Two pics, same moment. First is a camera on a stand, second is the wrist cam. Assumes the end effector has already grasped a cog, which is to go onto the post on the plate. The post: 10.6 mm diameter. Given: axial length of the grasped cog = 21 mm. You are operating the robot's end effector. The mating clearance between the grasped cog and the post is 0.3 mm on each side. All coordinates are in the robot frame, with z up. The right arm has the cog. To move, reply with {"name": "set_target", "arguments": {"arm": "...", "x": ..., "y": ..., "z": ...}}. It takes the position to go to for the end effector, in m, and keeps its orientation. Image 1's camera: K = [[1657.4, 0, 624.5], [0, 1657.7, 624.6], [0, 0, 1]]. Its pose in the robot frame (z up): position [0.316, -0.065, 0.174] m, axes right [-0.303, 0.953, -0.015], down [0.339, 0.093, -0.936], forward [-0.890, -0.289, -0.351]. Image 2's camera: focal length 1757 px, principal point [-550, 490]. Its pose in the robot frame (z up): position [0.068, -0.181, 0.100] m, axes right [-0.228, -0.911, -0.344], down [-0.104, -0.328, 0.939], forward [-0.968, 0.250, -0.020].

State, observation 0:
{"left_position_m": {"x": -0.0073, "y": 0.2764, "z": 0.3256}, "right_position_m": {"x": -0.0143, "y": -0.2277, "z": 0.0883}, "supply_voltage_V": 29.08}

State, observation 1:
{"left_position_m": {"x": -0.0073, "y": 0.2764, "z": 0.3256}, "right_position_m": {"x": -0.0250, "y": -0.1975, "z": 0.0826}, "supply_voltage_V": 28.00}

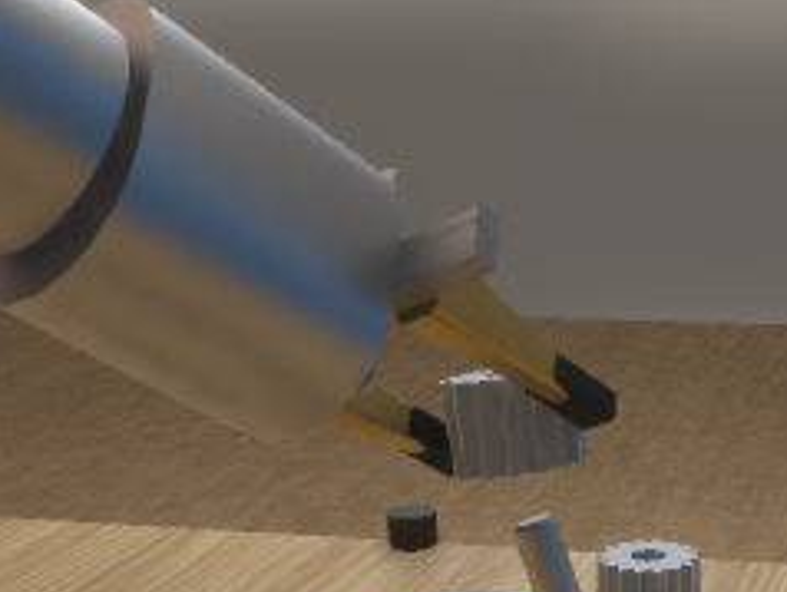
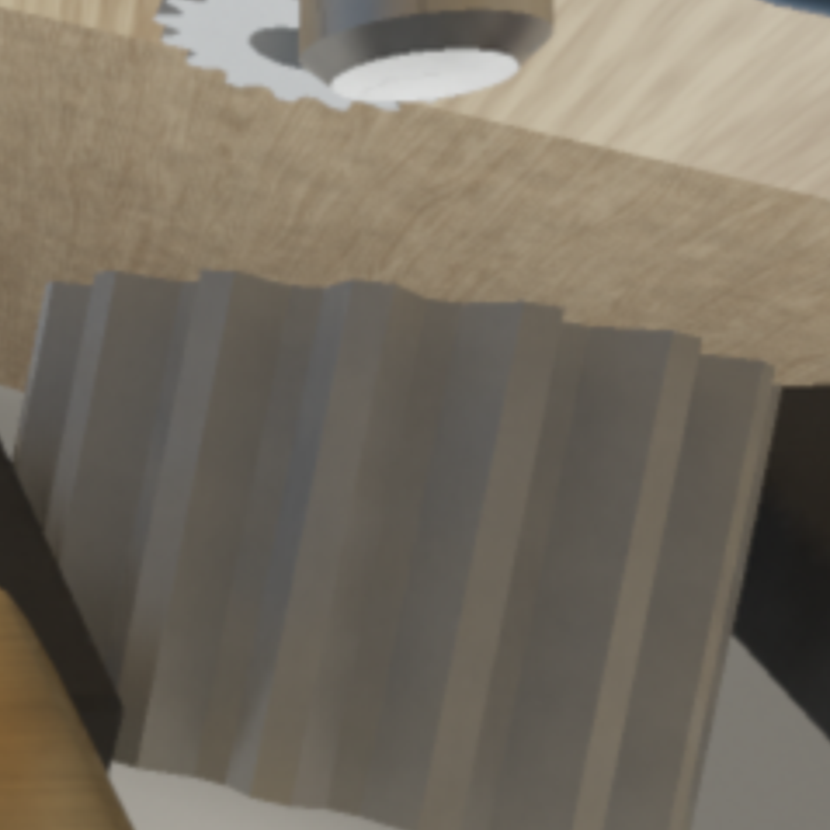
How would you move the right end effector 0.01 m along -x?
{"name": "set_target", "arguments": {"arm": "right", "x": -0.0350, "y": -0.1975, "z": 0.0826}}
